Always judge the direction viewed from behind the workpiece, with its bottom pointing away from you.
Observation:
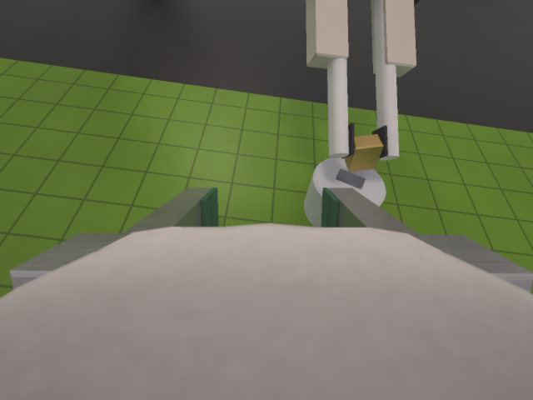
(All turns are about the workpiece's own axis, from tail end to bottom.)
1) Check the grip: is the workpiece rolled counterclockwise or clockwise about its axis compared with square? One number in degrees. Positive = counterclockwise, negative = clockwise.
0
